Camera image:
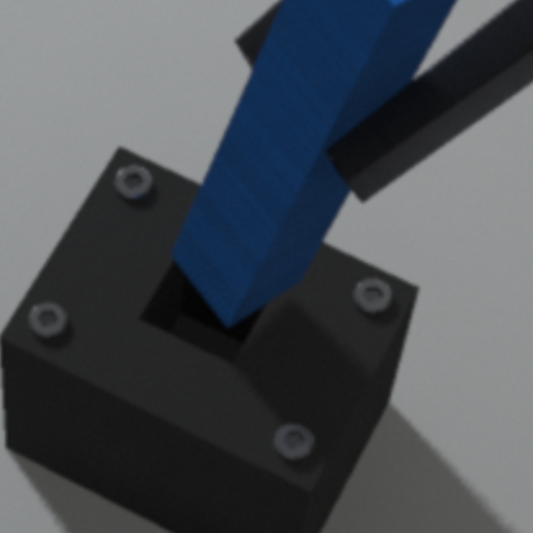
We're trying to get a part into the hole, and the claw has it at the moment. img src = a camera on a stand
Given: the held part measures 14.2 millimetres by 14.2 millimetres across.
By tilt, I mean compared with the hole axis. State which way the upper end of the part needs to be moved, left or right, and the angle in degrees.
Left, 10 degrees

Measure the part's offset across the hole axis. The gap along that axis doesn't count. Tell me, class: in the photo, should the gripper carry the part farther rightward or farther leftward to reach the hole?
It should carry it farther leftward.

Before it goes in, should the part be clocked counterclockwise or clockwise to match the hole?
counterclockwise

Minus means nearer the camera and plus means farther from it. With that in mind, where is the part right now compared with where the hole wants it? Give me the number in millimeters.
+1.0 mm

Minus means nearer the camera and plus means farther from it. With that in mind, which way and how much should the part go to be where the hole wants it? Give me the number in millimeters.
-1.0 mm
